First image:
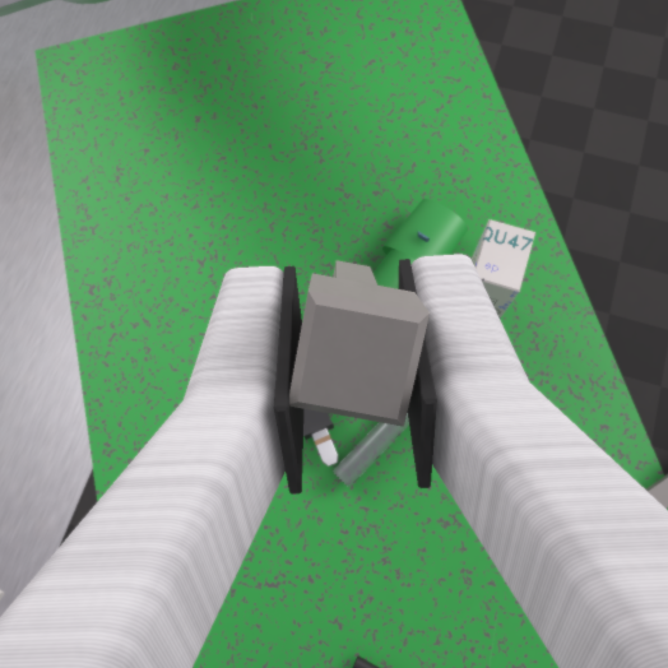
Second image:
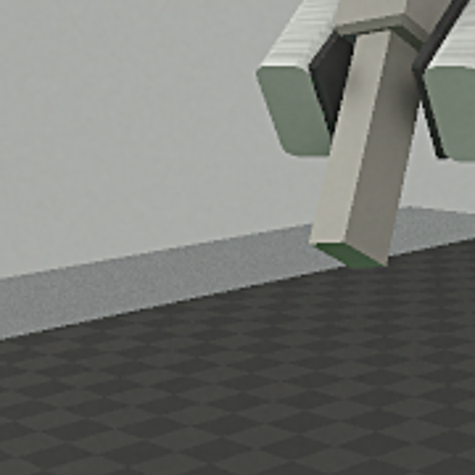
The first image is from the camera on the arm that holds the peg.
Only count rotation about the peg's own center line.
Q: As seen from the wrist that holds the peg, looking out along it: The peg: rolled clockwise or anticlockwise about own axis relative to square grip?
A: Clockwise
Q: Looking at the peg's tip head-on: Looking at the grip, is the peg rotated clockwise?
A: No
